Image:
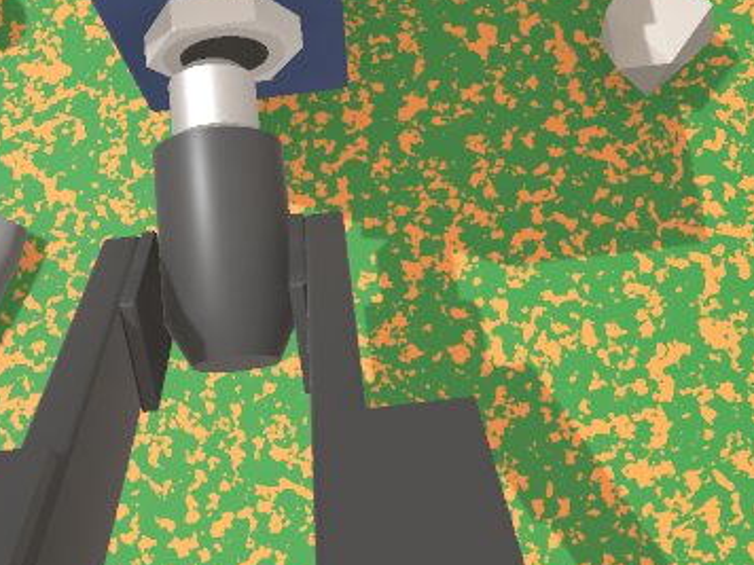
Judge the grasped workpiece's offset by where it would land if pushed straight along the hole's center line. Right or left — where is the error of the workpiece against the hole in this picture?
Left
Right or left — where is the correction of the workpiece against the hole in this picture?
Right
